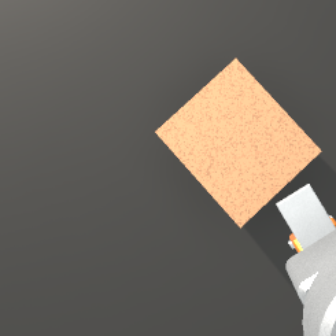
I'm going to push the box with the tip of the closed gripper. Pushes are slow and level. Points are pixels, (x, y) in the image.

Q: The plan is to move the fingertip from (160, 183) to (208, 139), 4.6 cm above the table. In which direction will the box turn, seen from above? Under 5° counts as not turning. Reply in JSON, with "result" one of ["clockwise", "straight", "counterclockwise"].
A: {"result": "clockwise"}
